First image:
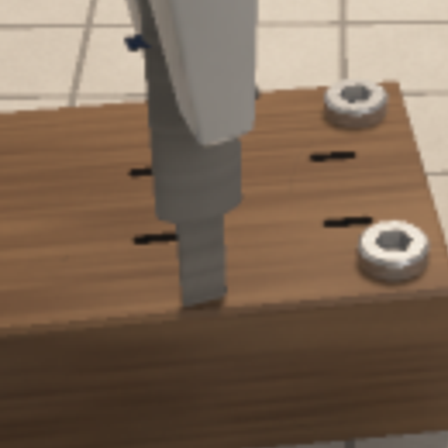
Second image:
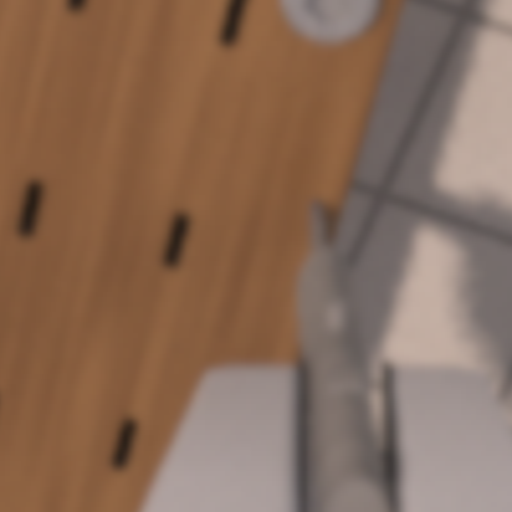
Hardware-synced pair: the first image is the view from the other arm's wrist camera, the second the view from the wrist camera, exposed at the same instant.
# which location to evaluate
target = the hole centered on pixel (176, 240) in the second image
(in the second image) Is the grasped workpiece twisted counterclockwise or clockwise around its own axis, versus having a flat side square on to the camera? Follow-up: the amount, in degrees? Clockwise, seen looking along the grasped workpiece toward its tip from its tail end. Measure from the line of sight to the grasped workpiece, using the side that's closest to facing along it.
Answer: clockwise, 7 deg
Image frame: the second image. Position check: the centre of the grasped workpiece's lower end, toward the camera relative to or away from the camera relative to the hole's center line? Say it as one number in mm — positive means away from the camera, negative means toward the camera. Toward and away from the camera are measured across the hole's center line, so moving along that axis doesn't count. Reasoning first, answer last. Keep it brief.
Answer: The second image: tip at (316, 225), hole at (176, 240)
The first image: tip at (204, 298), hole at (157, 238)
Let g be the gap along the axis, d the offset away from the second image's camera, and s the offset to the right in the second image
s ≈ 10.3 mm
In the second image it looks -1.9 mm out along the axis: 0.46 g + 0.88 d - 0.06 s = -1.9
In the first image it looks -5.9 mm out along the axis: 0.79 g - 0.13 d - 0.6 s = -5.9
Solving: g = 0.1 mm, d = -1.5 mm
Final answer: -1.5
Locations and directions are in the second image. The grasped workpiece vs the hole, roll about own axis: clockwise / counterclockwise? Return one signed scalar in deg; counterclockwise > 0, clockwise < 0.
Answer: 14
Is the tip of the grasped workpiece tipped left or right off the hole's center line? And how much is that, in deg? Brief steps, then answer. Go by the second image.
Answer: Tip at (316, 225)
30 mm back along its center line: (345, 446)
If it were straight, that would be at (327, 447)
The difference has a component of 17.9 px right
At about 16.24 px/mm, that's 17.9 / 16.24 = 1.1 mm
Its tail end leans asin(1.1 / 30) = 2° that way, so its tip points left
Final answer: left, 2 deg
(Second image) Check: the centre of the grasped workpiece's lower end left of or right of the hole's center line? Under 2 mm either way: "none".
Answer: right
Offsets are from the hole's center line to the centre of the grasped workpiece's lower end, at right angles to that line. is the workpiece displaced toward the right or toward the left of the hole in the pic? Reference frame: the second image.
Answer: toward the right
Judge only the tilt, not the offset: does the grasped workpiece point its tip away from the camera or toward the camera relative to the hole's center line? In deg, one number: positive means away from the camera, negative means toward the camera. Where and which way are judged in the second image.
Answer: 0
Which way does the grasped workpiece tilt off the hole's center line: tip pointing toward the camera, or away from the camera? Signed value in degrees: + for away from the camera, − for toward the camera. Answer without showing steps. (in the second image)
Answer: 0
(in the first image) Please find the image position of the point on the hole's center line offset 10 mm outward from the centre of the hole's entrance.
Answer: (150, 153)
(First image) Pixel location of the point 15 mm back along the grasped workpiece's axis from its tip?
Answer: (197, 169)
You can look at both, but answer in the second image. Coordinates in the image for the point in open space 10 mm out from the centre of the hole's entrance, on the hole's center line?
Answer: (171, 306)
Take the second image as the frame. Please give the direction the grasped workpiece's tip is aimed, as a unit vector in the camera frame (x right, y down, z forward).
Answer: [-0.06, -0.45, 0.89]
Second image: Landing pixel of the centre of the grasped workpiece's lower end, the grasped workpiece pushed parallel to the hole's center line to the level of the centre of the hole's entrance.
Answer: (316, 224)
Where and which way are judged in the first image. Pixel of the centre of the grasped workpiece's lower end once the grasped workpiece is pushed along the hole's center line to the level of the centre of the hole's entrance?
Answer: (204, 300)
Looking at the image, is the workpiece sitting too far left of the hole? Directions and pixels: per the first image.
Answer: No
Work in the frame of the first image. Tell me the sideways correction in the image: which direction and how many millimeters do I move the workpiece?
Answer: Left, 3.9 mm
